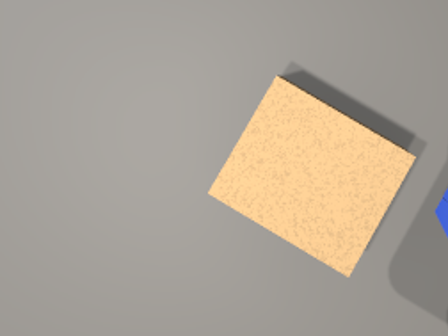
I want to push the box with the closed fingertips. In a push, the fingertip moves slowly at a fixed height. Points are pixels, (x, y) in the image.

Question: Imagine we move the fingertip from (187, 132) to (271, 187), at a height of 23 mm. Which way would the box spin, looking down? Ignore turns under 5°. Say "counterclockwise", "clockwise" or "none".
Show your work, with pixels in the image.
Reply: In the image, it goes mostly right.
The center of mass is at (312, 168).
The push's line passes below the center of mass.
Pushing right, below the center of mass, turns it counterclockwise.
Answer: counterclockwise
